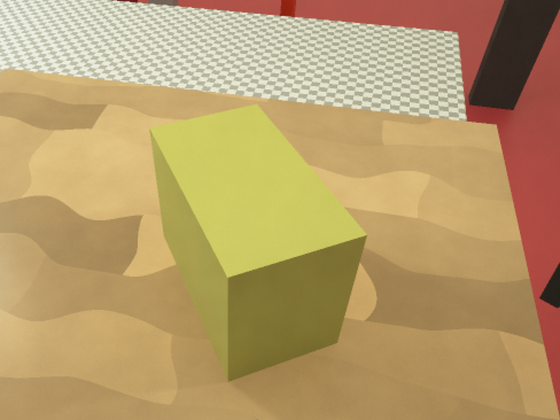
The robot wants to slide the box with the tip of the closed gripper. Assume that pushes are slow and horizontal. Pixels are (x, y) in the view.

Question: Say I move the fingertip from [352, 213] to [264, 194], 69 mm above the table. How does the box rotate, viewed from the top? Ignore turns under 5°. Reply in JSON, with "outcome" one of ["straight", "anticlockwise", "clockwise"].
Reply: {"outcome": "anticlockwise"}
